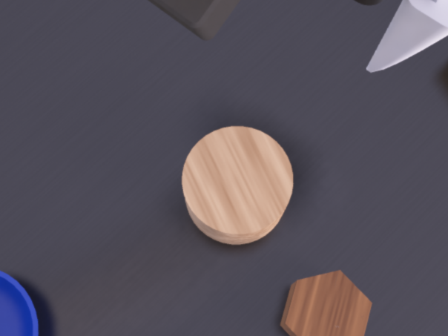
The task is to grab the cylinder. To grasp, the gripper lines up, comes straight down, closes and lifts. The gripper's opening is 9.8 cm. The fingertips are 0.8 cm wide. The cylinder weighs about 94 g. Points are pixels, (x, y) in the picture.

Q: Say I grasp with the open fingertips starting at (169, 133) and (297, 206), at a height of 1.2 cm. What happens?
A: It's held firmly, and lifts cleanly.
